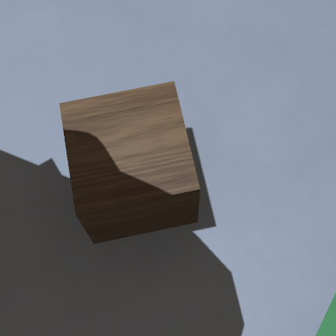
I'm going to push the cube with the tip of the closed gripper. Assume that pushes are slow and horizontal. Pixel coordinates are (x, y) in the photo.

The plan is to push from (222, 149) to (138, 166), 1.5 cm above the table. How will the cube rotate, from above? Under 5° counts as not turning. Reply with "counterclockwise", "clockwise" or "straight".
counterclockwise
